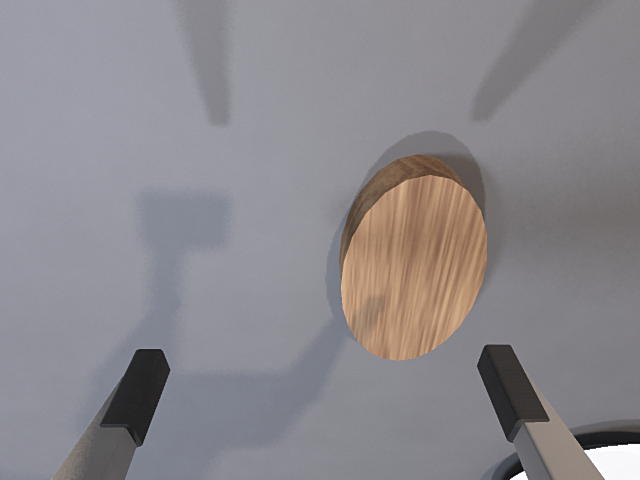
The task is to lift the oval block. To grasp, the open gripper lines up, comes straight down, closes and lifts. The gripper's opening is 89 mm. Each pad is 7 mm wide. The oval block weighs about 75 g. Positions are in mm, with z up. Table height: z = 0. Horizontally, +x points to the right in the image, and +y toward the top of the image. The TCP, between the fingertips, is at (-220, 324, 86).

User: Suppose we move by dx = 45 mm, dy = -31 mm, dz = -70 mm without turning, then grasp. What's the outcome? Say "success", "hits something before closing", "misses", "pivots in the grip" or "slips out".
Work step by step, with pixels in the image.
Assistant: Open fingertips: (321, 279) and (503, 277)
Their height above the table: 16 mm
Way in: clear.
The fingers overlap it by 5 mm from their tips.
Width at the pads: 66 mm
Once gripped, the pads press on it head-on.
Weight: about 75 g
Center of mass: (406, 271), 2 mm horizontally from the middle of where it's gripped
The pads can hold that.
Answer: success

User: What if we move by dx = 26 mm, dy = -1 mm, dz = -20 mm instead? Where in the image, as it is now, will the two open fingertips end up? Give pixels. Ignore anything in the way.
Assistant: (266, 308) and (534, 305)

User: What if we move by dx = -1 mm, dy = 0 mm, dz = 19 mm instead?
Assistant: (136, 426) and (503, 422)

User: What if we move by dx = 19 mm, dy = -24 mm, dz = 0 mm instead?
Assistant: (243, 406) and (518, 402)

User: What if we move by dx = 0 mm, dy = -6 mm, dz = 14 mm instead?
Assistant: (155, 417) and (492, 413)
